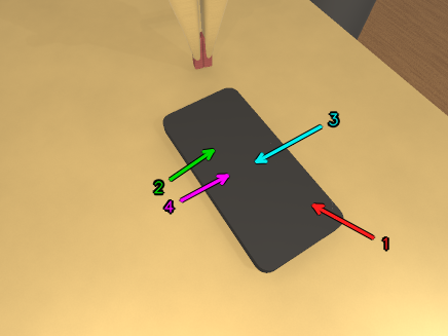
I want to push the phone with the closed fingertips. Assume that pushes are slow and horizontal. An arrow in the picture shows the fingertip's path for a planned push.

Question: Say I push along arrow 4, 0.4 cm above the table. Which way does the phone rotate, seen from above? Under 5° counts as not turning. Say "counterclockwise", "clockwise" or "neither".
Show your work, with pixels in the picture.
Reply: The push goes from (181, 200) to (227, 175).
In the picture, it goes mostly right.
The center of mass is at (245, 168).
The push's line passes through the center of mass.
Pushing right, through the center of mass, slides it with almost no turn.
Answer: neither
